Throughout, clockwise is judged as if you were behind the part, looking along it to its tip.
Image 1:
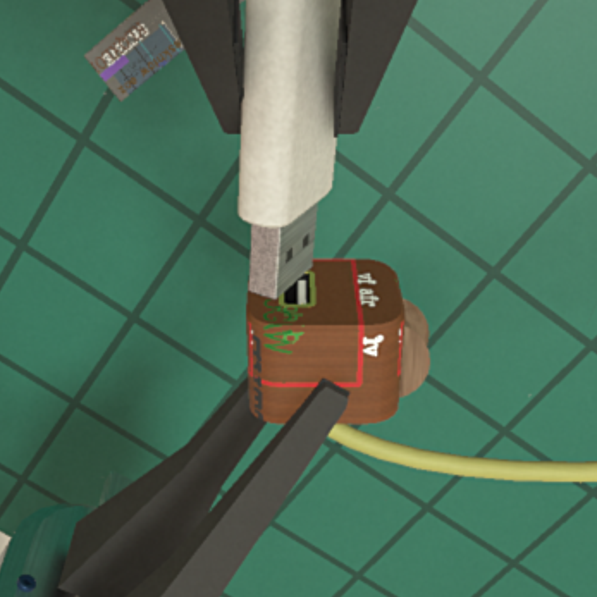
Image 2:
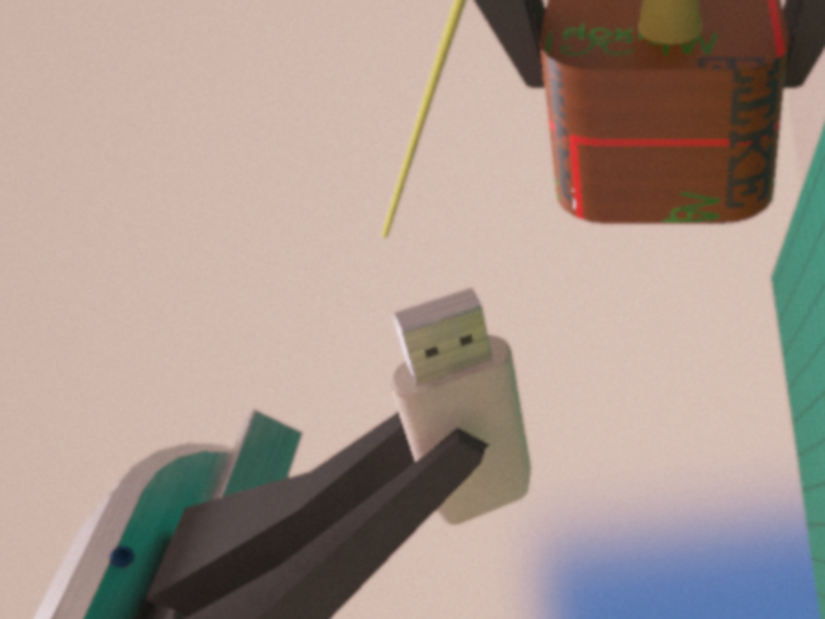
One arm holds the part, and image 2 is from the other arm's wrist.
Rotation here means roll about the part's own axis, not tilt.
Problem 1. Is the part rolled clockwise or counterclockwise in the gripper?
clockwise
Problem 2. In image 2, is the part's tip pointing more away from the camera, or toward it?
toward
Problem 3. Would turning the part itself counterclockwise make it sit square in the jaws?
yes
